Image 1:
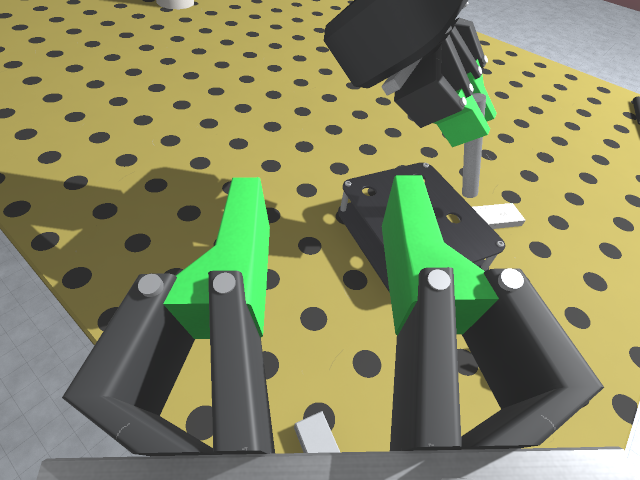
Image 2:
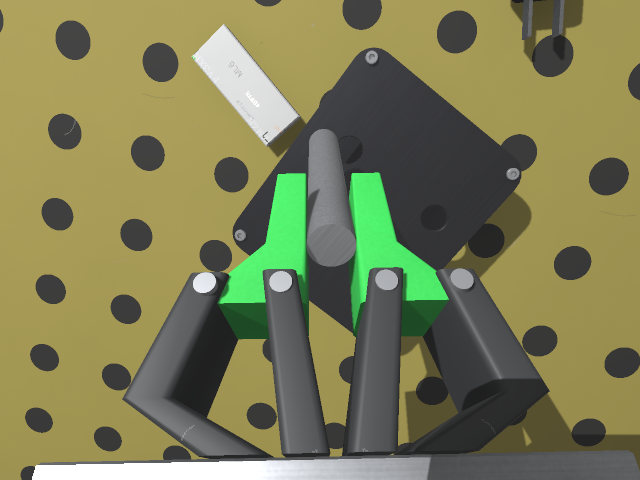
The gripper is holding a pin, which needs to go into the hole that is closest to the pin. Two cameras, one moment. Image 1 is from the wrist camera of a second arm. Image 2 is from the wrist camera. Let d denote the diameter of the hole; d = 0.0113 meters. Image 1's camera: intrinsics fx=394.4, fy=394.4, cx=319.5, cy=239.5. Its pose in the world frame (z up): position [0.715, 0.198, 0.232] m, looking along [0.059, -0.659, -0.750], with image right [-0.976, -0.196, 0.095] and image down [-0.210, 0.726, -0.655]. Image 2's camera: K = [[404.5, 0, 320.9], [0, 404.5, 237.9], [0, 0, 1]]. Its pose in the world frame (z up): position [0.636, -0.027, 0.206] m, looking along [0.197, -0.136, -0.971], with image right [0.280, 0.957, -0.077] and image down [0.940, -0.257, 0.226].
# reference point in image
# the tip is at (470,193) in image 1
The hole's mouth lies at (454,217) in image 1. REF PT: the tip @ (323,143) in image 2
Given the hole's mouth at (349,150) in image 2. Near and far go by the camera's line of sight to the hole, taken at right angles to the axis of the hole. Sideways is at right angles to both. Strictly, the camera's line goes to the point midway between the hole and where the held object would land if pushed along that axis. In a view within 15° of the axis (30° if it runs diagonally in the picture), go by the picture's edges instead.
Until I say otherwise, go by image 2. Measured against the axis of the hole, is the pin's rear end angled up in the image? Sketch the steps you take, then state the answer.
Tip at (323,143)
50 mm back along its center line: (327,199)
If it were straight, that would be at (309,143)
The difference has a component of 56.6 px down in the image
At about 3.79 px/mm, that's 56.6 / 3.79 = 14.9 mm
Its rear end leans asin(14.9 / 50) = 17° that way, so its tip points up in the image
Answer: No
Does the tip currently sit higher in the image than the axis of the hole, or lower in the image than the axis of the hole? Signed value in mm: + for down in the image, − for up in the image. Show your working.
Tip at (323,143), hole at (349,150)
Gap along the axis ≈ 18.8 mm
Pushed straight in, it lands at (326,143)
Its miss has a component of 6.7 px up in the image
Scale that way ≈ 2.41 px/mm
Offset = 6.7 / 2.41 = 2.8 mm
Answer: -2.8
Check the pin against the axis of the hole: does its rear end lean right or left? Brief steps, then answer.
Tip at (323,143)
50 mm back along its center line: (327,199)
If it were straight, that would be at (309,143)
The difference has a component of 17.2 px right
At about 3.73 px/mm, that's 17.2 / 3.73 = 4.6 mm
Its rear end leans asin(4.6 / 50) = 5° that way, so its tip points left
Answer: Right
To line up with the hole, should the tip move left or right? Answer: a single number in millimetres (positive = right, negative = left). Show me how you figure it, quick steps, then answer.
Tip at (323,143), hole at (349,150)
Gap along the axis ≈ 18.8 mm
Pushed straight in, it lands at (326,143)
Its miss has a component of 22.4 px left
Scale that way ≈ 2.35 px/mm
Offset = 22.4 / 2.35 = 9.5 mm
Answer: 9.5
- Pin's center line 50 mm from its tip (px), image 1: (473,133)
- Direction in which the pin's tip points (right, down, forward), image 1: [0.22, 0.68, 0.70]
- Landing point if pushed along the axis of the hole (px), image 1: (460,211)
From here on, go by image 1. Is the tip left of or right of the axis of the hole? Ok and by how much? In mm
Right, 2.3 mm
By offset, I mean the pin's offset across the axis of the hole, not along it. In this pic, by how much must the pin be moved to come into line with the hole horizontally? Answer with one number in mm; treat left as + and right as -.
+2.3 mm
